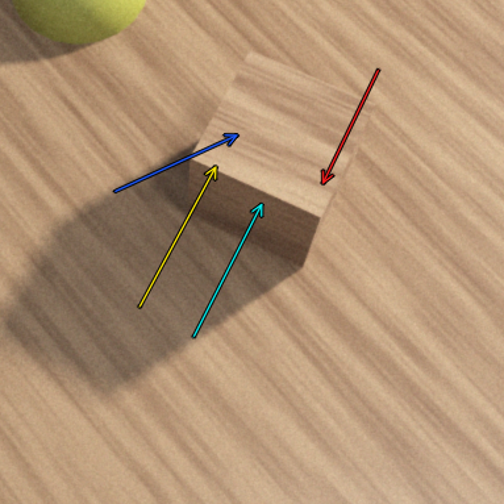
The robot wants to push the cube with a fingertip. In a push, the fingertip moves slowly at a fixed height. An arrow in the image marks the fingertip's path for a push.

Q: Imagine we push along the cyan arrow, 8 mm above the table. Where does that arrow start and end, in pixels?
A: From [193, 336] to [261, 204]

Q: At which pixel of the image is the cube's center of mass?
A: [277, 161]

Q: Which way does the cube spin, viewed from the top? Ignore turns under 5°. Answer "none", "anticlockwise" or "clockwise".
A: none
